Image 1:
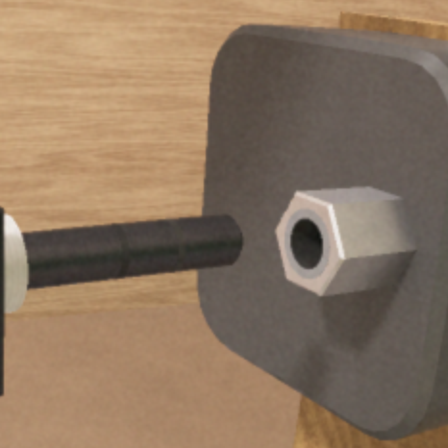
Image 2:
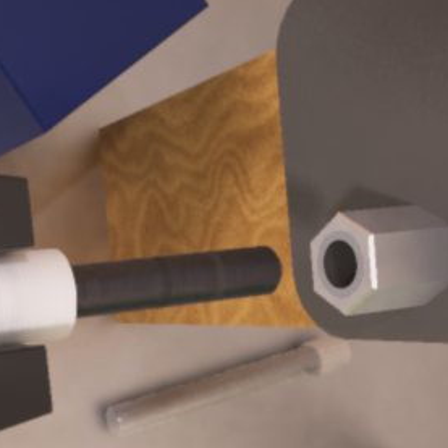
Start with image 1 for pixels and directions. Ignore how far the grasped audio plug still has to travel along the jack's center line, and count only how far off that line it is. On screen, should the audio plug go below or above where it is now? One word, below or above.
below
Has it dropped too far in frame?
No
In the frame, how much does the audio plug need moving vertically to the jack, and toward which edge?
2 mm, toward the bottom edge
